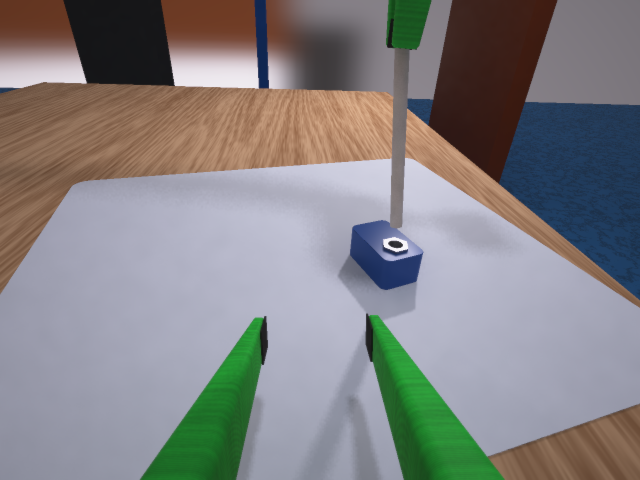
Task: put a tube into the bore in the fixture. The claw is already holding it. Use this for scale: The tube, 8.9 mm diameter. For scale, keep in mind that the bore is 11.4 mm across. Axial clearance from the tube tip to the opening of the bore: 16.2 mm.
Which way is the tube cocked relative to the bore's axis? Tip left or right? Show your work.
Tip at (396, 225)
50 mm back along its center line: (398, 158)
If it were straight, that would be at (407, 160)
The difference has a component of 9.0 px left
At about 1.51 px/mm, that's 9.0 / 1.51 = 6.0 mm
Its rear end leans asin(6.0 / 50) = 7° that way, so its tip points right
=> Right

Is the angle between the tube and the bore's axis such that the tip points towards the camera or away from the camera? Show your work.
If it were straight, the tube would be seen about 62° from end-on
It's seen about 65° from end-on
Its rear end leans 65 - 62 = 3° away from the camera, so its tip points towards the camera
=> Towards

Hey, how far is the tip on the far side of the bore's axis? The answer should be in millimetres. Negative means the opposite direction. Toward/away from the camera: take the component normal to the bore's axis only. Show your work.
Tip at (396, 225), bore at (395, 244)
Gap along the axis ≈ 16.2 mm
Pushed straight in, it lands at (392, 244)
Its miss has a component of 0.4 px towards the camera
Scale that way ≈ 0.68 px/mm
Offset = 0.4 / 0.68 = 0.6 mm
=> -0.6
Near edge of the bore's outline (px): (394, 248)
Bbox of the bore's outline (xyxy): [388, 240, 403, 248]
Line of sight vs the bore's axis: 59 degrees
